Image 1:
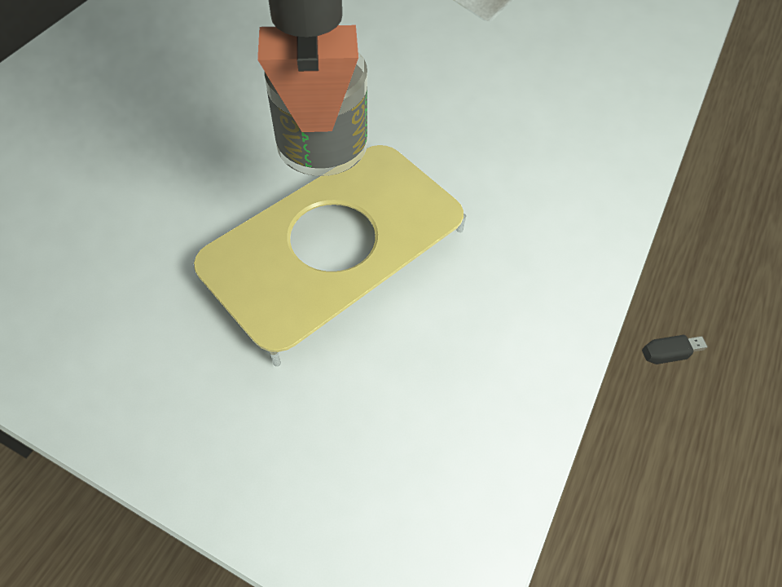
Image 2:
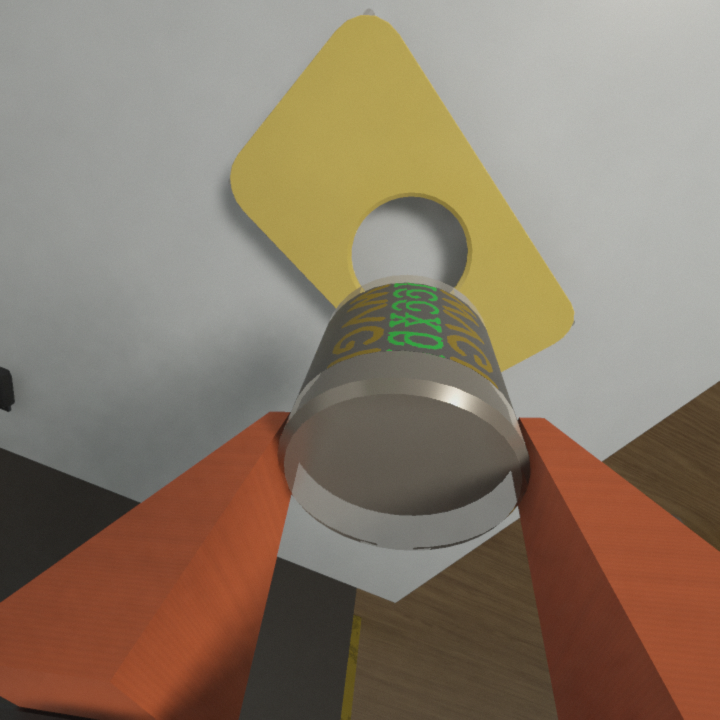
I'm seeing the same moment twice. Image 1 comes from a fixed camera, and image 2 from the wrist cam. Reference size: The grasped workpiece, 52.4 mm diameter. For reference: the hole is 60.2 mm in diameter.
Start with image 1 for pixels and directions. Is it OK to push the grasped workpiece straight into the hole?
Yes. It's lined up and straight, so guide it straight in.
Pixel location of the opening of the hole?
[332, 234]
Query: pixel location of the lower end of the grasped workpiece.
[322, 145]
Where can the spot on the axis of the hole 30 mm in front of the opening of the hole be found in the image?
[330, 207]
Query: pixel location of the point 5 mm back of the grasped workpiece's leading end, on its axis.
[321, 138]
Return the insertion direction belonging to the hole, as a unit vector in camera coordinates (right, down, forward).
[-0.04, 0.53, 0.85]
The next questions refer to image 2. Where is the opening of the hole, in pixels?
[408, 259]
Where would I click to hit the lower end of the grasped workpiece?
[404, 349]
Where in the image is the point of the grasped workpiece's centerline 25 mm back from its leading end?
[402, 397]
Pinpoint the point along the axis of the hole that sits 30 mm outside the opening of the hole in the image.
[407, 281]
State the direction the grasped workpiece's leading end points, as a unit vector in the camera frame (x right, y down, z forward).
[0.12, -0.55, 0.83]
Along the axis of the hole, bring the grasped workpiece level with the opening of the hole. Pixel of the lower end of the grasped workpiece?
[408, 263]
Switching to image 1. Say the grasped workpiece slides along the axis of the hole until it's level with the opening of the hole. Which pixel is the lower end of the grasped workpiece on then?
[329, 234]
